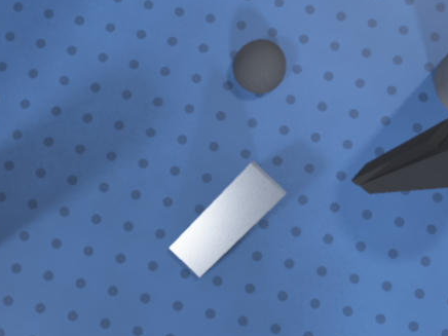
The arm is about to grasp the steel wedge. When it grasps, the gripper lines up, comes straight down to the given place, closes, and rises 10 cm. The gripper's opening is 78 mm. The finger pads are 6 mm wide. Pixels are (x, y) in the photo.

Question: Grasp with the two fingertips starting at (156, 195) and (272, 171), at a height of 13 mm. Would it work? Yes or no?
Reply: No
